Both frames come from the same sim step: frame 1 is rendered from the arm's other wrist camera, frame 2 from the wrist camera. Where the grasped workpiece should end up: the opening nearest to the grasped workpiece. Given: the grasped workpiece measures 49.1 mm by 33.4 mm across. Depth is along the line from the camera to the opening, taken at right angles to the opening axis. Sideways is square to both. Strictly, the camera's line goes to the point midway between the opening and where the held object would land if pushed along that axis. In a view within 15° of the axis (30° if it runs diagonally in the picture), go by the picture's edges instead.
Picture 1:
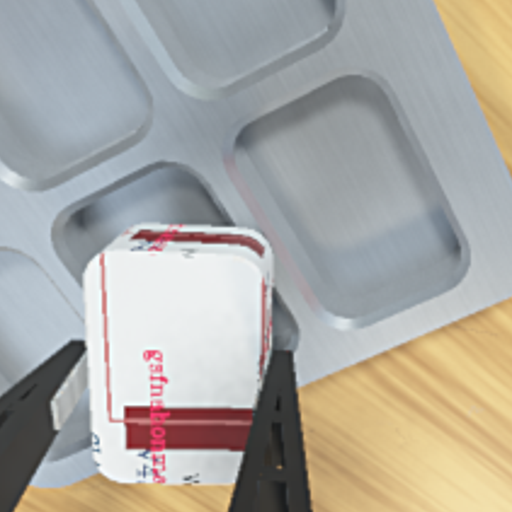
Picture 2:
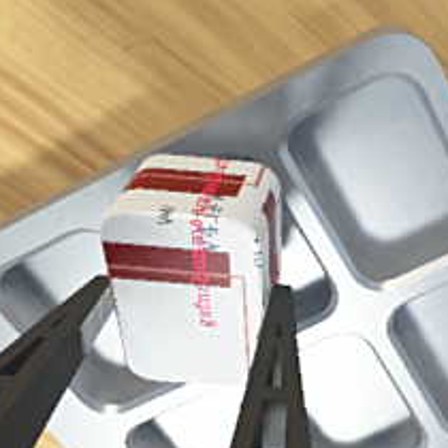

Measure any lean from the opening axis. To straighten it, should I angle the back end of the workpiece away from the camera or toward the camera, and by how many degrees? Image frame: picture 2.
Toward the camera, 10.6 degrees
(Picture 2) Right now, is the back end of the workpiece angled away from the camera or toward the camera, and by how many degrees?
Away from the camera, 10.6 degrees
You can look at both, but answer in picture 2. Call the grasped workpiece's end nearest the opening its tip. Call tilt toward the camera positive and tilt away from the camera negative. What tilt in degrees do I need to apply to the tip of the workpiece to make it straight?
-10.6°
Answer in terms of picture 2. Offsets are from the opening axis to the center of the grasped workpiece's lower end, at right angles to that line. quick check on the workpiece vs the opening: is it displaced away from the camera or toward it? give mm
toward the camera, 5.8 mm
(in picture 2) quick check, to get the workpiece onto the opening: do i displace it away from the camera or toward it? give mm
away from the camera, 5.8 mm
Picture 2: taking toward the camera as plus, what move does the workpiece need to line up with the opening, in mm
-5.8 mm
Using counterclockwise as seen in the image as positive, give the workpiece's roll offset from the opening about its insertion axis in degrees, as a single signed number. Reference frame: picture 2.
-30.7
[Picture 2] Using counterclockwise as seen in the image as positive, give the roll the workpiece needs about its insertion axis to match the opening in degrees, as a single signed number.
30.7
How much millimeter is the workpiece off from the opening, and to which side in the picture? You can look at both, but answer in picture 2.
6.9 mm to the left
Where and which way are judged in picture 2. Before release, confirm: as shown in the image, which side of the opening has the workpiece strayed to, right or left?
Left
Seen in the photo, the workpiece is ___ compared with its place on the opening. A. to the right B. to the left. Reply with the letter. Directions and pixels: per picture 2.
B
